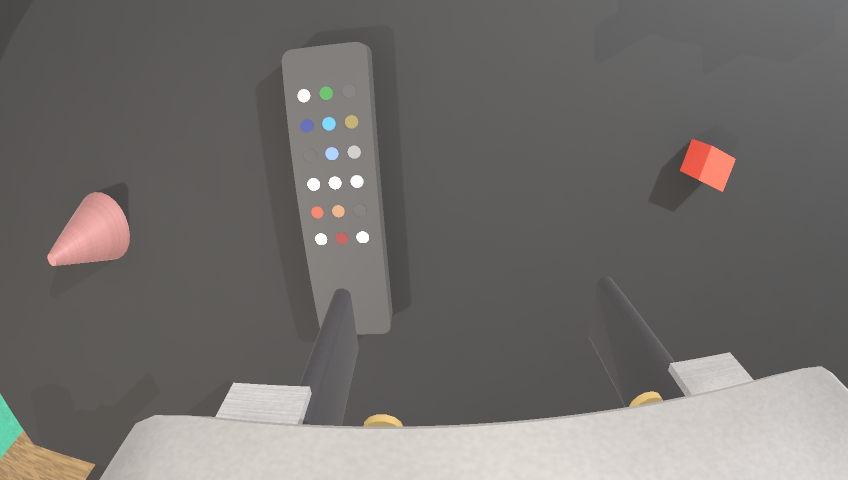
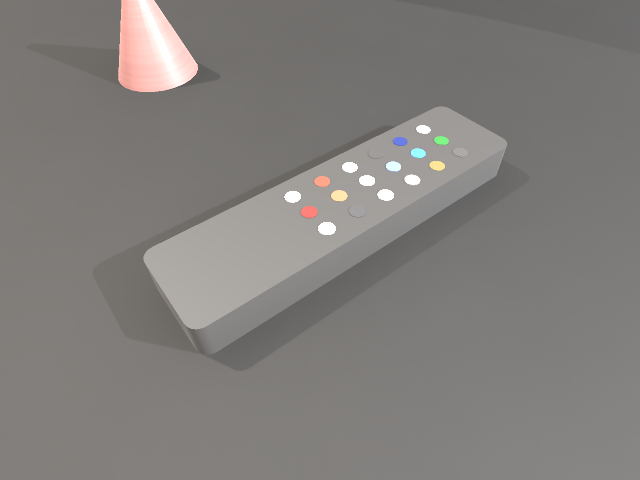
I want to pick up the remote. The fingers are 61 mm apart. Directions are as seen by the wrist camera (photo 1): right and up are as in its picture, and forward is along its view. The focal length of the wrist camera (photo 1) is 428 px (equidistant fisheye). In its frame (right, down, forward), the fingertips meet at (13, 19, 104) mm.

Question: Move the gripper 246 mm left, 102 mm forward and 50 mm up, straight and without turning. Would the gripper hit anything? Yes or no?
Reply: No

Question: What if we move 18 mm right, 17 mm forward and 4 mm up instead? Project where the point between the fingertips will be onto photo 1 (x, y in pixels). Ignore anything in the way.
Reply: (531, 293)

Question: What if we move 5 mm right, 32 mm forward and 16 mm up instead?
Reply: (481, 250)

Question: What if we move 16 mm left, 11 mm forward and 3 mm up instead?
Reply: (413, 300)
